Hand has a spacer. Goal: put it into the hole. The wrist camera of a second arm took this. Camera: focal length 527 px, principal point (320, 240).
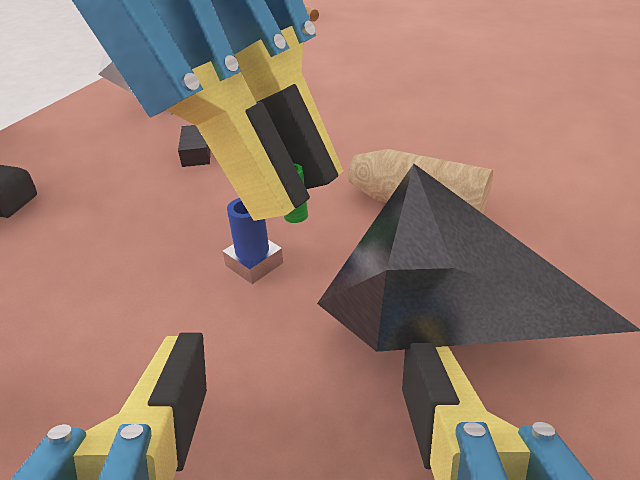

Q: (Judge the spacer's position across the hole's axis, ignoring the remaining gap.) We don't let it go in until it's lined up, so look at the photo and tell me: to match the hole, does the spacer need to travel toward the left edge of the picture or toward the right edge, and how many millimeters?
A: Toward the left edge, 18.1 mm

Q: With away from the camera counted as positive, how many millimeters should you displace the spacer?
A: 17.5 mm
